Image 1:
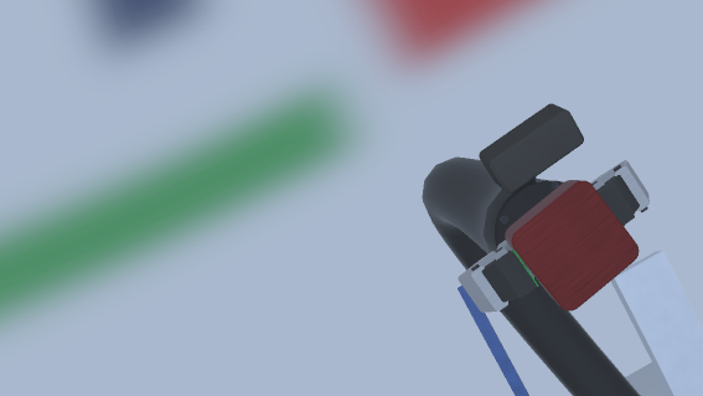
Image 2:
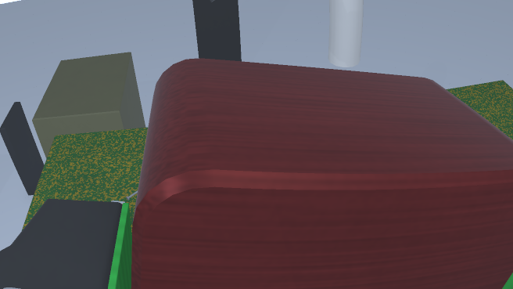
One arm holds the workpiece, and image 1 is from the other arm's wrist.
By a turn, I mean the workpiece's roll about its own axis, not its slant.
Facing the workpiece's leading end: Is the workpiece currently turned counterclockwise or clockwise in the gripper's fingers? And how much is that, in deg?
Counterclockwise, 4°

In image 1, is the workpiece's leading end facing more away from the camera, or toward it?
Toward
